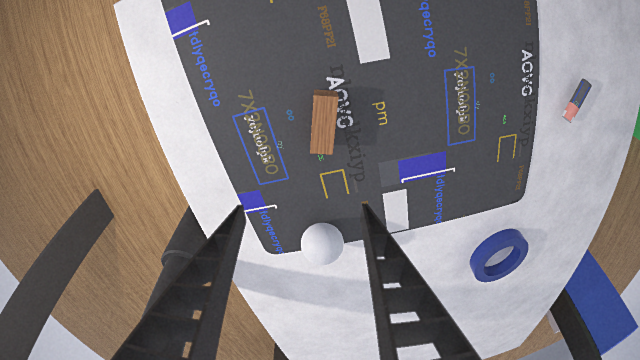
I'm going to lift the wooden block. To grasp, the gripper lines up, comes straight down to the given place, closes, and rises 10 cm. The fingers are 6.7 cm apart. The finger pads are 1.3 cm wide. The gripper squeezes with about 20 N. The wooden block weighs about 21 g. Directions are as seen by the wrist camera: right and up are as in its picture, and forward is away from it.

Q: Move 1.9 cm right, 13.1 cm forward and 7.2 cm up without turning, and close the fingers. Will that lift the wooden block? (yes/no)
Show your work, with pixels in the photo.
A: Open fingertips: [295, 129] and [360, 129]
Their height above the table: 1.4 cm
Way in: clear.
The fingers overlap it by 1.0 cm from their tips.
Width at the pads: 2.3 cm
Once gripped, the pads press on it head-on.
Weight: about 21 g
Center of mass: [323, 122], 0.7 cm horizontally from the middle of where it's gripped
The pads can hold that.
Answer: yes
